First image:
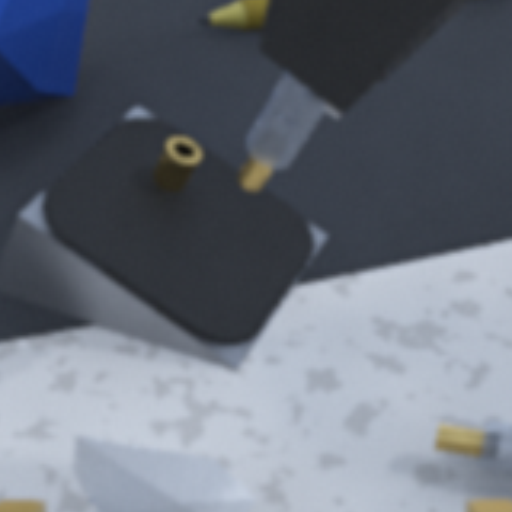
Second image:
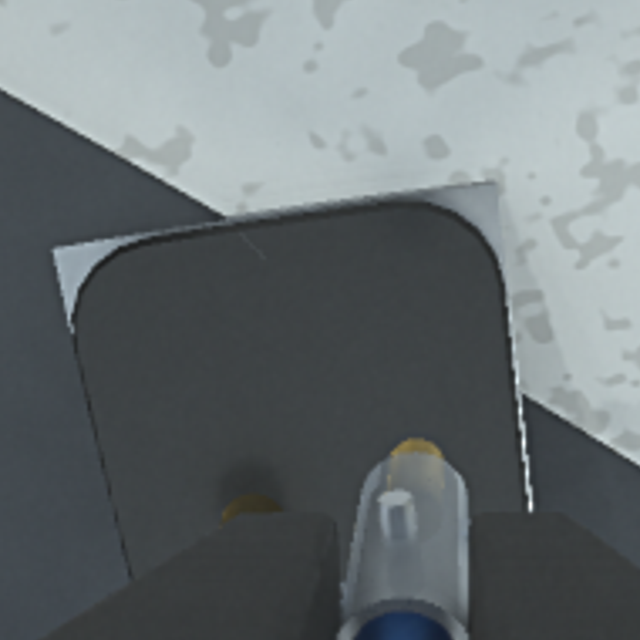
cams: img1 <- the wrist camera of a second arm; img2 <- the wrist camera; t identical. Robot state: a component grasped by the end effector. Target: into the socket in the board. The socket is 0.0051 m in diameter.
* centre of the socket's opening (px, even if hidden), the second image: (245, 560)
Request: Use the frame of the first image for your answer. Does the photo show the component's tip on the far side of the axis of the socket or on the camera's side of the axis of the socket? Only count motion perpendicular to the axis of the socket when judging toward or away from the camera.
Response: camera's side
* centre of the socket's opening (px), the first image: (184, 150)
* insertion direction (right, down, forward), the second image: [-0.03, -0.47, 0.88]
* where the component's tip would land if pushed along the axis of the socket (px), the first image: (208, 252)
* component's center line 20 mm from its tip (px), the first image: (297, 103)
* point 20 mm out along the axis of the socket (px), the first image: (219, 81)
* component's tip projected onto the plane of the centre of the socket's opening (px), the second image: (416, 384)
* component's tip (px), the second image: (417, 463)
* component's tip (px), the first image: (249, 181)
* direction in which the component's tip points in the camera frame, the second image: [0.00, -0.46, 0.89]
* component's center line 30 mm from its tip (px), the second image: (405, 632)
